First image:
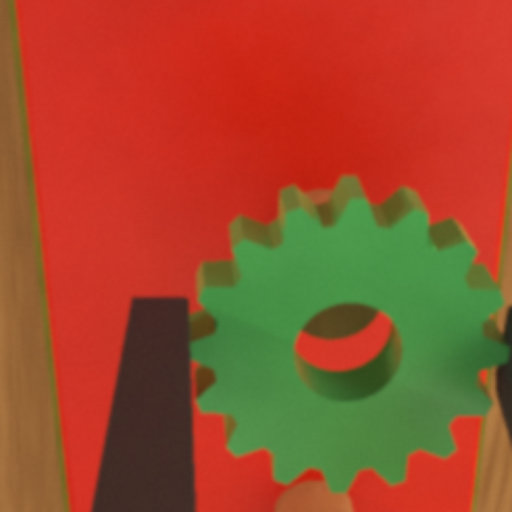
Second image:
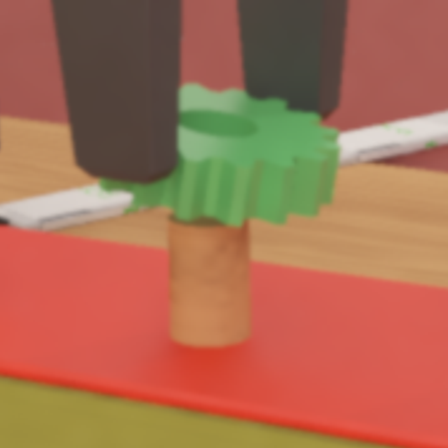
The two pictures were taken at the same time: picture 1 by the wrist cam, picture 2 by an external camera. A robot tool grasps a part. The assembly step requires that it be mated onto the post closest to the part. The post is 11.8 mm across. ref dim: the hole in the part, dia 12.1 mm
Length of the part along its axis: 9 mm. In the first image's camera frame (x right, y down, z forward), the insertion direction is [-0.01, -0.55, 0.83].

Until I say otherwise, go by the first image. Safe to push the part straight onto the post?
Not yet. Swing the part's tail end 10.4° further from the camera, pivoting on its leading end. Then slide it straight on.

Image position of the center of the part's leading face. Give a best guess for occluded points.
[339, 323]

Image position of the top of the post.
[334, 299]

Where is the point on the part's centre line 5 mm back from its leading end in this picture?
[344, 340]

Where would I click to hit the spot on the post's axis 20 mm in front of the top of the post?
[354, 397]

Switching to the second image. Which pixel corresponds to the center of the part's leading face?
[208, 179]

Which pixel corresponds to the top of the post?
[208, 216]

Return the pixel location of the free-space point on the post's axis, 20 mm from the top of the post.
[204, 79]

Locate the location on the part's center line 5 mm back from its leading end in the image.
[212, 146]

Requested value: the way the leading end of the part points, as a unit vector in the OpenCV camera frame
[-0.13, 0.94, 0.32]

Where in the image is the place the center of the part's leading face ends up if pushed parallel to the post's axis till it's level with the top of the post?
[208, 216]

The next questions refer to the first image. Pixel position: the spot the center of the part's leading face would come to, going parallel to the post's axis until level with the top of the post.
[334, 298]
